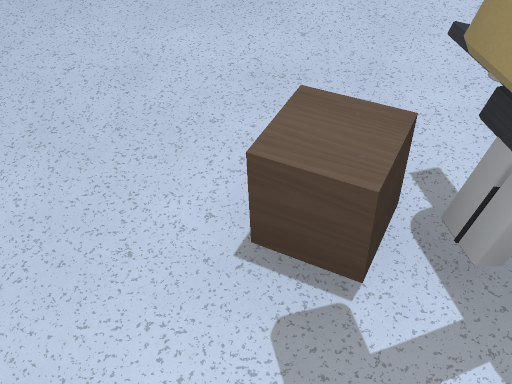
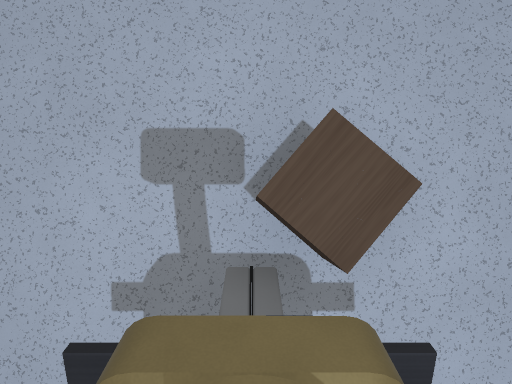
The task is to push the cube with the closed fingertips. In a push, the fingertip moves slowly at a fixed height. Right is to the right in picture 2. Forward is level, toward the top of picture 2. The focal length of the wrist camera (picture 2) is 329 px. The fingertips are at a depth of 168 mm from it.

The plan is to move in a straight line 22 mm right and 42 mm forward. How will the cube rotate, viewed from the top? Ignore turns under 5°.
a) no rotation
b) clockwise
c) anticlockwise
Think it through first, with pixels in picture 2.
The push goes from (251, 278) to (294, 196).
In picture 2, it goes mostly up.
The center of mass is at (326, 193). Projected to the push's height, it's at (322, 194).
The push's line passes left of the center of mass.
Pushing up, left of the center of mass, turns it clockwise.
Answer: b

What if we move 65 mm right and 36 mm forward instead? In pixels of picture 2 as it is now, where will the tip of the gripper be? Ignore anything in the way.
(375, 208)
